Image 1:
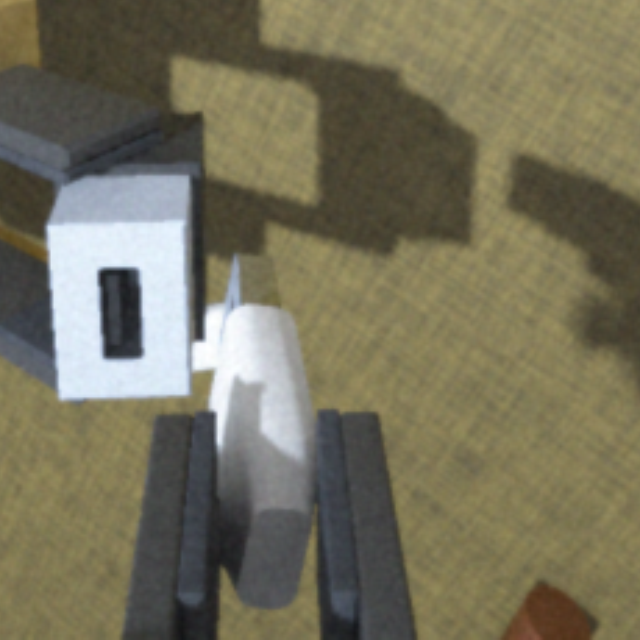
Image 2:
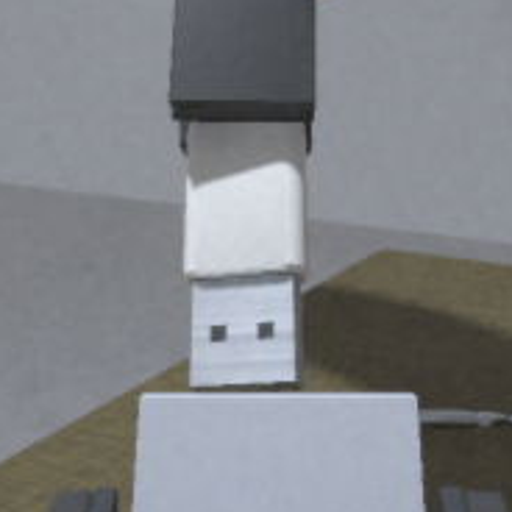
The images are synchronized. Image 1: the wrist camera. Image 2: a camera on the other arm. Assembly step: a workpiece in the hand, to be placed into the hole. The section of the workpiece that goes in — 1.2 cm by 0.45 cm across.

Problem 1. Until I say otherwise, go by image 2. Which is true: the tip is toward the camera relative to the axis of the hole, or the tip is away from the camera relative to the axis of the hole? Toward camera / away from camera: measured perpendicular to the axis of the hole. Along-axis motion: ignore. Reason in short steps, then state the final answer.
Image 2: tip at (246, 389), hole at (278, 404)
Image 1: tip at (244, 300), hole at (121, 314)
Let g be the gap along the axis, d the offset away from image 2's camera, and s the offset to the right in image 2
s ≈ -3.2 mm
In image 2 it looks 1.5 mm out along the axis: 0.99 g - 0.12 d = 1.5
In image 1 it looks 14.0 mm across the axis (right is positive): 0.98 d + 0.22 s = 14.0
Solving: g = 3.3 mm, d = 15.0 mm
So: Away
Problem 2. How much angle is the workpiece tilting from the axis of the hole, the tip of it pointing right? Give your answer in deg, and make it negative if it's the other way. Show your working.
Tip at (246, 389)
30 mm back along its center line: (247, 138)
If it were straight, that would be at (250, 133)
The difference has a component of 3.3 px left
At about 8.04 px/mm, that's 3.3 / 8.04 = 0.4 mm
Its back end leans asin(0.4 / 30) = 1° that way, so its tip points right
So: +1
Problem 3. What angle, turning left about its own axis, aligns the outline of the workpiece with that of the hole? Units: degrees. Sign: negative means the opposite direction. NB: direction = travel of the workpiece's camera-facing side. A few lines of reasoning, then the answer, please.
Across its tip, its midline runs from (193, 392) to (300, 387)
Matched to the hole, that would run from (191, 390) to (301, 389)
So it's rolled about 11° left
So: -11
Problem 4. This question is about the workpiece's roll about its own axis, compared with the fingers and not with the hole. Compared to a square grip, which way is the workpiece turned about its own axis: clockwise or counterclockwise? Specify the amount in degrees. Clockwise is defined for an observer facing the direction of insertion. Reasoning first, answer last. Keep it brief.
Across its tip, its midline runs from (193, 392) to (300, 387)
Square in the fingers, that would run from (191, 390) to (301, 389)
So it's rolled about 11° clockwise
So: Clockwise, 11 degrees
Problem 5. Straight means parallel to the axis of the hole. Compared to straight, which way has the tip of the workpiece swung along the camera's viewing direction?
Toward the camera
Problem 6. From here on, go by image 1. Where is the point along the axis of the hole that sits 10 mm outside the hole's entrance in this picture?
(111, 366)
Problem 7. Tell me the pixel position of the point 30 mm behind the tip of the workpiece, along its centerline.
(266, 491)
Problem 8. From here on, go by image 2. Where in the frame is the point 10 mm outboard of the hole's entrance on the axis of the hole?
(278, 296)
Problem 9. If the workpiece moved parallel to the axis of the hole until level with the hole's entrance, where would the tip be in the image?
(246, 422)
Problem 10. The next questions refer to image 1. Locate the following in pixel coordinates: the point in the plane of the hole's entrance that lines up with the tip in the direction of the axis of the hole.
(244, 285)
